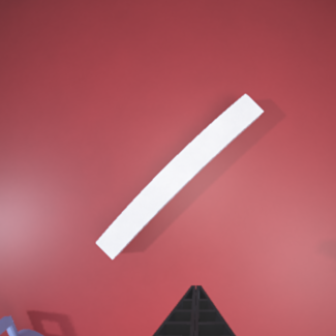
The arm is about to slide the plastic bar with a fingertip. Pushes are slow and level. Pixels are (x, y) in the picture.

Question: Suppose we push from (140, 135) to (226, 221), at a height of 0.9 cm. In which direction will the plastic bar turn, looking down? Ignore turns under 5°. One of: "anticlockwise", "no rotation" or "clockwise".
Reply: clockwise
